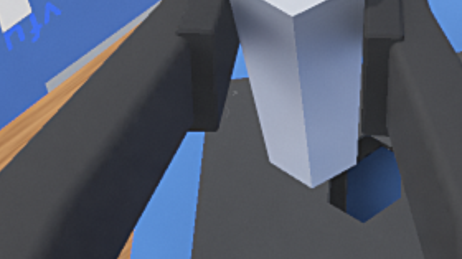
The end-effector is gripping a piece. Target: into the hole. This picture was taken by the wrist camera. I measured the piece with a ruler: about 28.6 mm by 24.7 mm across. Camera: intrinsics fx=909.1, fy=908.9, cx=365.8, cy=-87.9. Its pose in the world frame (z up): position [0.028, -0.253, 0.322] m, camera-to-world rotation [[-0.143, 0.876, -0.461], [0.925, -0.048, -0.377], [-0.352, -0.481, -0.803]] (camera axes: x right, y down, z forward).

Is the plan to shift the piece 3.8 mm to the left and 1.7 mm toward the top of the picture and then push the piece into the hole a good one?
Not yet. Swing the piece's back end 21.9 deg to the left, pivoting on its tip. Then make that move, and guide it straight in.

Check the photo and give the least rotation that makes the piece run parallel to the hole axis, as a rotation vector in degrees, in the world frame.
[22, 3, 0]

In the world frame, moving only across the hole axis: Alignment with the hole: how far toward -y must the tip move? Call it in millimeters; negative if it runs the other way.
4.0

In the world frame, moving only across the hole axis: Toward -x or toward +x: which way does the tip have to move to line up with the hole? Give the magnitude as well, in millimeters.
1.1 mm -x

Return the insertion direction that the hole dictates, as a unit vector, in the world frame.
[0.00, 0.00, -1.00]

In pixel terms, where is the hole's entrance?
[364, 177]

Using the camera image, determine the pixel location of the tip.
[314, 138]

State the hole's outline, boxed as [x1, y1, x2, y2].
[327, 135, 401, 220]

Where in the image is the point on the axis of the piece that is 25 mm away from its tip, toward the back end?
[311, 110]

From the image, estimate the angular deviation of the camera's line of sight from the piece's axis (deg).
16.8

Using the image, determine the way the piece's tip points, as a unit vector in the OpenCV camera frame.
[-0.02, 0.51, 0.86]

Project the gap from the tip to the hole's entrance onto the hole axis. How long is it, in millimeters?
51.0 mm

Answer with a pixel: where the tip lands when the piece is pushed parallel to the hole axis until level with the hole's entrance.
[374, 181]

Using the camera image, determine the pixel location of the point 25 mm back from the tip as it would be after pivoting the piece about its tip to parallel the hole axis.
[277, 112]
